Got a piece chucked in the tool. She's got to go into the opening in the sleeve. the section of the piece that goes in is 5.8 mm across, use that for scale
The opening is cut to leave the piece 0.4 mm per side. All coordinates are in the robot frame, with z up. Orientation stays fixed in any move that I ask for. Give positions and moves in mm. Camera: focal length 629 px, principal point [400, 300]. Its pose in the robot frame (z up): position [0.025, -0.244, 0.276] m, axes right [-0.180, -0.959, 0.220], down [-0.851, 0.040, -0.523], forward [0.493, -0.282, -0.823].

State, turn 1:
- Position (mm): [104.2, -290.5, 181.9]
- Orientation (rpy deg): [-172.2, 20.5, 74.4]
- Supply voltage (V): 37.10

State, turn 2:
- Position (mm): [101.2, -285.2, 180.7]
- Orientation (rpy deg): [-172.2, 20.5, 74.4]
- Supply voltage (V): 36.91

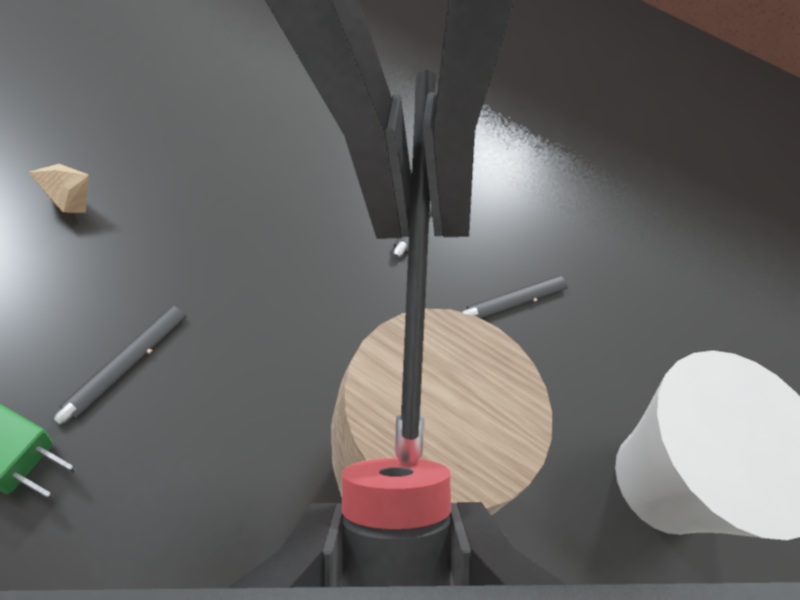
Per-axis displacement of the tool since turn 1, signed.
[-3.0, 5.3, -1.2]
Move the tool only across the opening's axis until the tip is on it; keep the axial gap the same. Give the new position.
[98.9, -281.4, 184.6]
